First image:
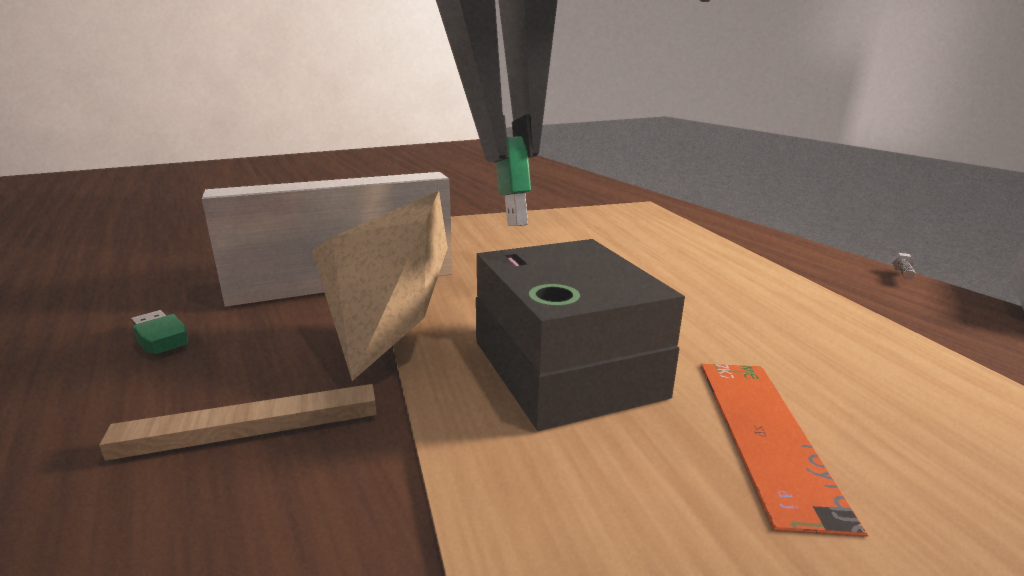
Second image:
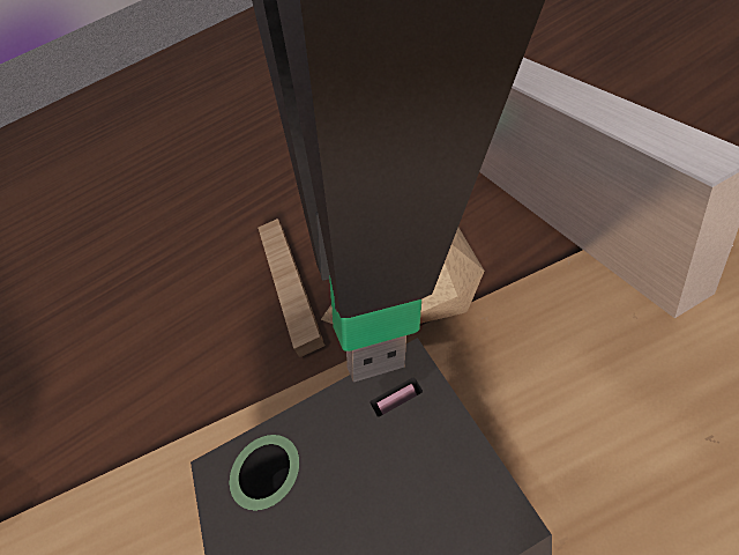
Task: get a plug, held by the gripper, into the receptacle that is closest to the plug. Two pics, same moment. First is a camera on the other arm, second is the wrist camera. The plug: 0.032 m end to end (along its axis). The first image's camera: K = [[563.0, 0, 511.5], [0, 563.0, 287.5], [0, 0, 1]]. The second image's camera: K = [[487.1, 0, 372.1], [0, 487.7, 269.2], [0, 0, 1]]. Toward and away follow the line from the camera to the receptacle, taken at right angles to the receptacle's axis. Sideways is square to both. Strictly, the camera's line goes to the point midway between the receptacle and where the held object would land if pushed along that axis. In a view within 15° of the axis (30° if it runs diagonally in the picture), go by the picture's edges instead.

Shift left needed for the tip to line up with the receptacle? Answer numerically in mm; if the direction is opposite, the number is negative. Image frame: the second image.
-1.4

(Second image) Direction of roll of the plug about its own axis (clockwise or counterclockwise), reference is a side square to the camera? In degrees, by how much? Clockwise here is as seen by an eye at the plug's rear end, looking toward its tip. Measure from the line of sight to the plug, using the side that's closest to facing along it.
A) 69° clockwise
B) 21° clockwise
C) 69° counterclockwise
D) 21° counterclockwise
D

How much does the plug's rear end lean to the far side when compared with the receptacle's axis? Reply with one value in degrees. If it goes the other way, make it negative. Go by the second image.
1

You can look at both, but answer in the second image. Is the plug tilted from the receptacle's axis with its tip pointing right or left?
left

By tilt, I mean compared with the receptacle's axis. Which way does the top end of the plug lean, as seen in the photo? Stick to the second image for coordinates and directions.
Right
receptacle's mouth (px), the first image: (515, 259)
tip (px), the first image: (517, 225)
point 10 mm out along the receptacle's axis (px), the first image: (516, 235)
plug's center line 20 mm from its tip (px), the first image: (512, 172)
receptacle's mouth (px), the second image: (396, 396)
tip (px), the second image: (375, 367)
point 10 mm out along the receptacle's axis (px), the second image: (386, 375)
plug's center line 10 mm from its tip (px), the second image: (376, 336)
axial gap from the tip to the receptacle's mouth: 14.4 mm
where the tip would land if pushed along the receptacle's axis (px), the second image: (391, 399)
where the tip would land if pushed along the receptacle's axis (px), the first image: (517, 260)
